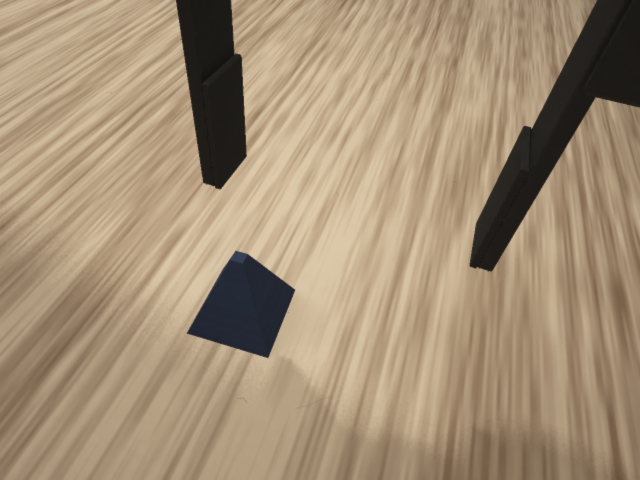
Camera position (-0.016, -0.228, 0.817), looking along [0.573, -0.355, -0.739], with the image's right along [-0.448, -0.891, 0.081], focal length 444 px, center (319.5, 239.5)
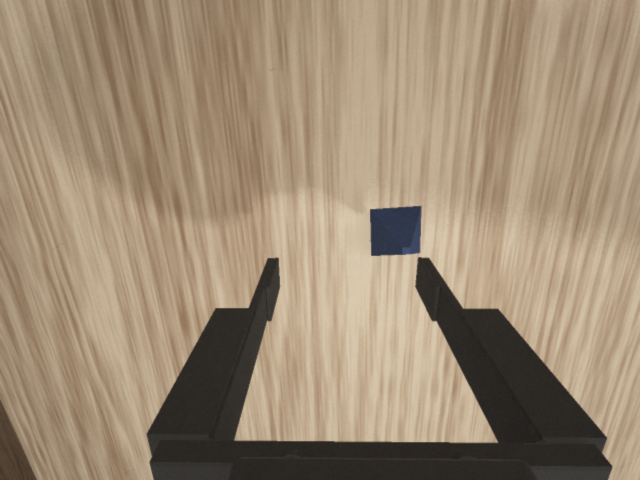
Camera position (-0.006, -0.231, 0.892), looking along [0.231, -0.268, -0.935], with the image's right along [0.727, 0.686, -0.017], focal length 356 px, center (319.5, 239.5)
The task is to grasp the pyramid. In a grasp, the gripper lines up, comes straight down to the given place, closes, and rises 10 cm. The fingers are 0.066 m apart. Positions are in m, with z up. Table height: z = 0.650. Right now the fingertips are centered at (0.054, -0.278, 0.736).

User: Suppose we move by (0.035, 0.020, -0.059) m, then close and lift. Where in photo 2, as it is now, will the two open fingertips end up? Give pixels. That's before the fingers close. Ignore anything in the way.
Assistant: (352, 245) and (454, 245)

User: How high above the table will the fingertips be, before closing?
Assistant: 0.027 m

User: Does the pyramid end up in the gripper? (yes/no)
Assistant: yes

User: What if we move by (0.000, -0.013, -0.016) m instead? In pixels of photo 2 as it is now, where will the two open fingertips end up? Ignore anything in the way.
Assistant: (267, 274) and (390, 274)

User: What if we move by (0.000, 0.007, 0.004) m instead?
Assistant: (288, 266) and (430, 266)
